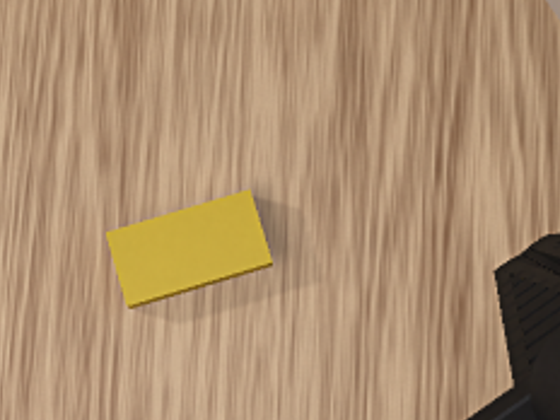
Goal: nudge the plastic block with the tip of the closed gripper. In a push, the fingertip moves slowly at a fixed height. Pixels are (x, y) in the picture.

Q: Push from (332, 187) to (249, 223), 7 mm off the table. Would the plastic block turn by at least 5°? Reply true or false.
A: false
